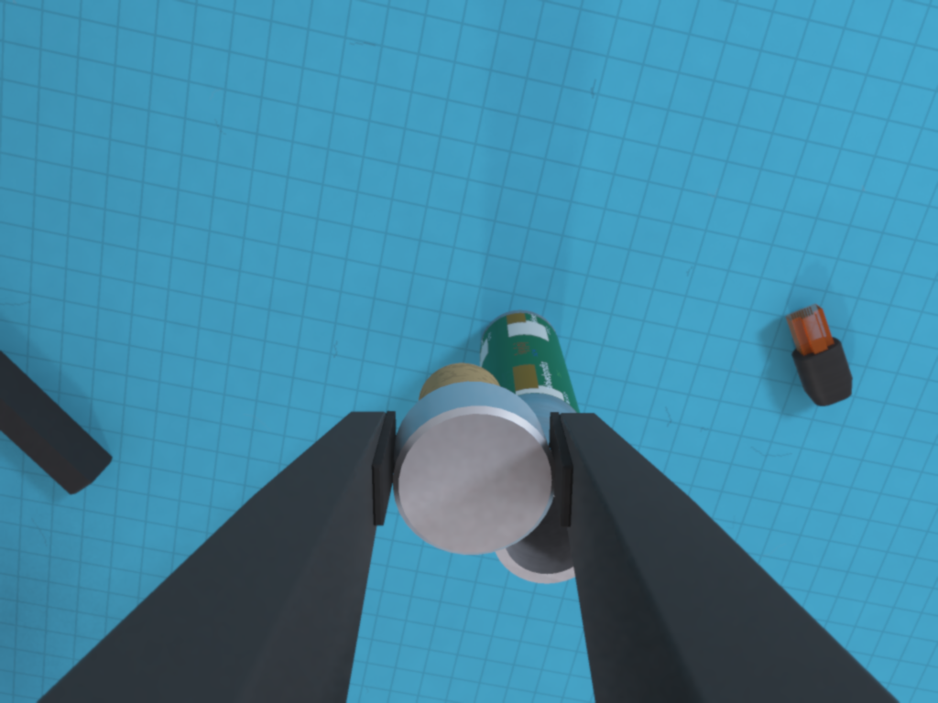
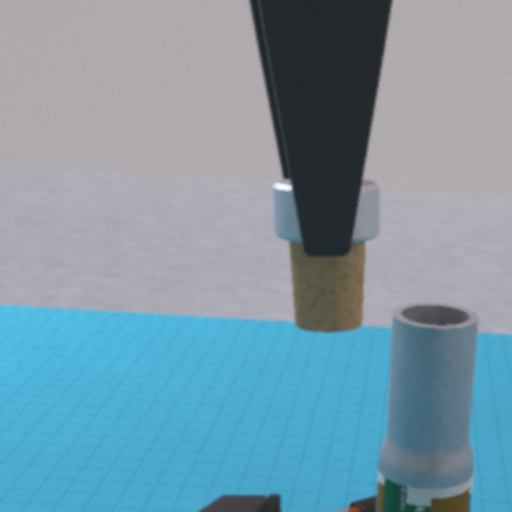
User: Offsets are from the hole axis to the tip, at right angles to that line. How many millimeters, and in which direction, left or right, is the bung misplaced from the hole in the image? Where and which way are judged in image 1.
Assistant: 16.9 mm, left
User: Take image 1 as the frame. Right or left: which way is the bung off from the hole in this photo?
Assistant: It's off to the left.
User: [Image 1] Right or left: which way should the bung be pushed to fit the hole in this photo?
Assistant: It should be pushed to the right.
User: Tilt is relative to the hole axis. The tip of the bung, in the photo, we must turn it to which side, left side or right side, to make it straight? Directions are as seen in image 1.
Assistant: right
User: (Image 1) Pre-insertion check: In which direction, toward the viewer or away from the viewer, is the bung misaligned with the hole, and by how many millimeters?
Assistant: Toward the viewer, 35.7 mm
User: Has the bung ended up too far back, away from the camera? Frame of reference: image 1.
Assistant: No
